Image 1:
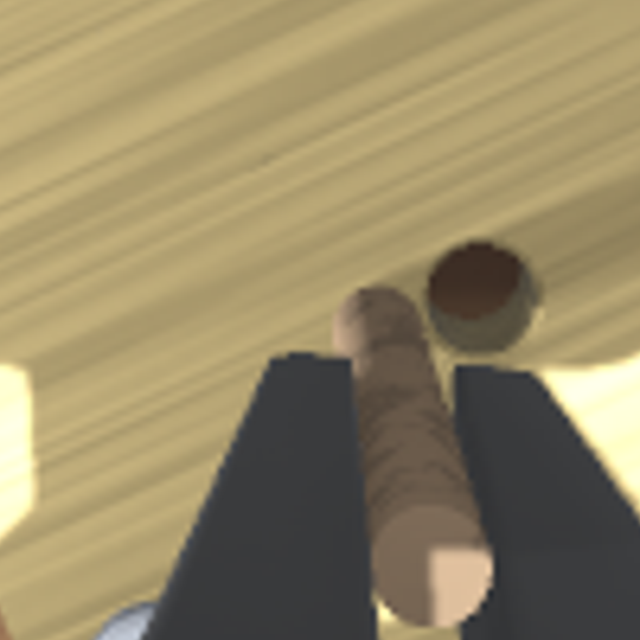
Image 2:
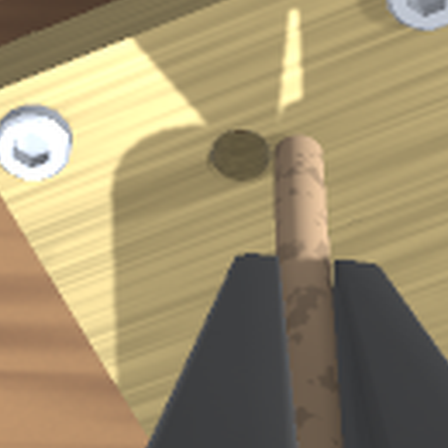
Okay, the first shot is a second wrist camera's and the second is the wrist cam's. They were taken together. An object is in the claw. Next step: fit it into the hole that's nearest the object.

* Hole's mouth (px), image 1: (481, 300)
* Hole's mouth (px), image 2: (240, 157)
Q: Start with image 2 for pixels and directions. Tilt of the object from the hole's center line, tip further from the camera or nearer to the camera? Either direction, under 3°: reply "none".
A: none
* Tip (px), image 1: (377, 331)
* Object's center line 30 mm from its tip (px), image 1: (418, 510)
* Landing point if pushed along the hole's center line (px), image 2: (297, 147)
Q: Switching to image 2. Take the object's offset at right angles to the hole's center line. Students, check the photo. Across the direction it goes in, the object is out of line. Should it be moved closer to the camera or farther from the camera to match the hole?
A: Farther
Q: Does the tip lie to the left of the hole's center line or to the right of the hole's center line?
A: Right
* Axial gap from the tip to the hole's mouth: 1.2 mm
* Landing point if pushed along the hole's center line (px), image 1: (376, 325)
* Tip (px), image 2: (297, 155)
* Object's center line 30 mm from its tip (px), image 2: (309, 408)
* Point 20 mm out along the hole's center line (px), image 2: (238, 310)
